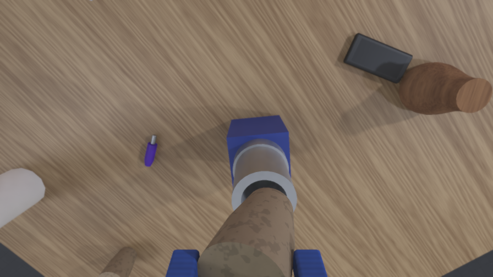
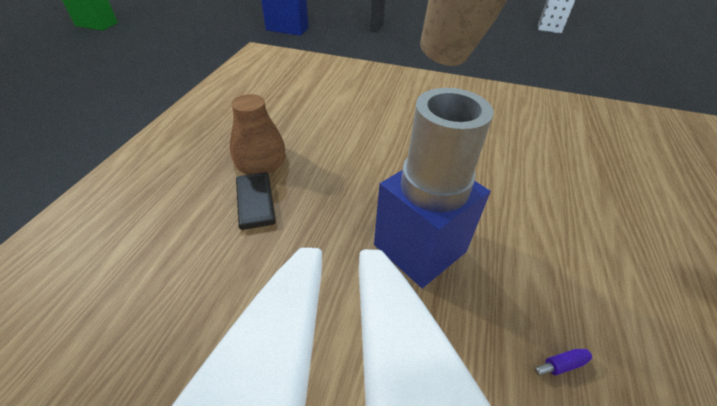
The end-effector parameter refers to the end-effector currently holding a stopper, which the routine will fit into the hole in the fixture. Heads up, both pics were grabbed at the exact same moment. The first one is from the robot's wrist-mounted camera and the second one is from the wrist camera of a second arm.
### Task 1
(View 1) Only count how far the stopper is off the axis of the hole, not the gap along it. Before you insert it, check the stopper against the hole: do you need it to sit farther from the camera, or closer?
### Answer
Farther
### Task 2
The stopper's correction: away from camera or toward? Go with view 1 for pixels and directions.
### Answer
Away from the camera.
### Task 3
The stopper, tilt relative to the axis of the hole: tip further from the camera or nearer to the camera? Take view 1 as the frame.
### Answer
Further
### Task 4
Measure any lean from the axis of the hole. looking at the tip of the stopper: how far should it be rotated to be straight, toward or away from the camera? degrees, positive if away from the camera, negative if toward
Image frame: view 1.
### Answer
-3.4°
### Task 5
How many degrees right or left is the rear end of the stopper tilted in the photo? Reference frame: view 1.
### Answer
16.0° left.
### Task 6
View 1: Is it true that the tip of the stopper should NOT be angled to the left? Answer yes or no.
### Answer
no
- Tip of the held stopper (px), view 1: [269, 209]
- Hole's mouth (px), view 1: [264, 200]
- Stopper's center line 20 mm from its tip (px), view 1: [259, 234]
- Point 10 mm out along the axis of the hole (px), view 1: [265, 209]
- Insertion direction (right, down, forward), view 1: [0.01, -0.30, 0.95]
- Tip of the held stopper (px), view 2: [444, 48]
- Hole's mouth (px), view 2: [454, 106]
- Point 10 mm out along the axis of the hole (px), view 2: [458, 90]
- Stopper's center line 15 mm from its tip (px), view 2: [457, 18]
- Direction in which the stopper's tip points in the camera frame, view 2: [-0.17, 0.49, 0.86]
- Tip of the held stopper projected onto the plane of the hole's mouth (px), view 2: [431, 116]
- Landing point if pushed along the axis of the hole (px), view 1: [264, 176]
